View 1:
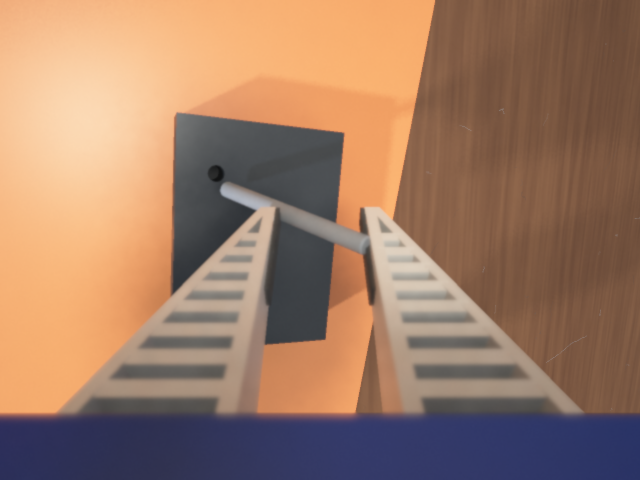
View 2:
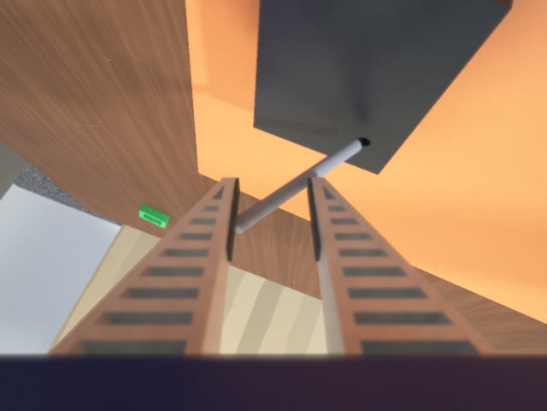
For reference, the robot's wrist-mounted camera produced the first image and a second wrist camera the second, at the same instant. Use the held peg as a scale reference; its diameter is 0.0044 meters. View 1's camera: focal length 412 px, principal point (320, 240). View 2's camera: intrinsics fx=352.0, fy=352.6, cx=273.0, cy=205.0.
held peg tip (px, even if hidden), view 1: (226, 188)
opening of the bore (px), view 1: (216, 173)
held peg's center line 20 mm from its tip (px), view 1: (273, 208)
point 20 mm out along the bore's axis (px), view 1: (226, 177)
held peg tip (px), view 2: (356, 144)
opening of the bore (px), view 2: (363, 141)
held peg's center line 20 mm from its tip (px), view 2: (313, 173)
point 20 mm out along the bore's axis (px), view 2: (346, 191)
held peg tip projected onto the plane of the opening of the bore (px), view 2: (360, 132)
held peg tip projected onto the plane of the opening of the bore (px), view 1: (223, 187)
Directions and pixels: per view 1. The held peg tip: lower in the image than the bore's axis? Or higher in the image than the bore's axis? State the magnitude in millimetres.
4.2 mm lower
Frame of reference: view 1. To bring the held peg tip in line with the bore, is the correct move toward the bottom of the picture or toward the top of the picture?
up
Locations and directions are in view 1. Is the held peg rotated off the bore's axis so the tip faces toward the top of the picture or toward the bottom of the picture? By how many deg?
11 degrees up
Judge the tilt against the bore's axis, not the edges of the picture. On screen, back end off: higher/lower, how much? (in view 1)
Lower, 11°
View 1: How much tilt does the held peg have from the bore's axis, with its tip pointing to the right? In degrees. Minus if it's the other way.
-28
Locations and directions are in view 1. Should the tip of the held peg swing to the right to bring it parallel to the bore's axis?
yes
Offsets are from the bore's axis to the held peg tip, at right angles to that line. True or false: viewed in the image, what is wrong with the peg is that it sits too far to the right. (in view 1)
True
